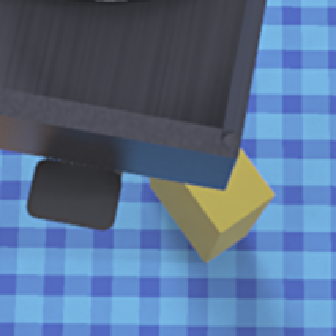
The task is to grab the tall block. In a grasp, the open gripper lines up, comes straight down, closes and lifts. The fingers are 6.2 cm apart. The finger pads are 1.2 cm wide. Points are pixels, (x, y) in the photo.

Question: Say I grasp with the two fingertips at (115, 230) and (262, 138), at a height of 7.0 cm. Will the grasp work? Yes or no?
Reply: Yes
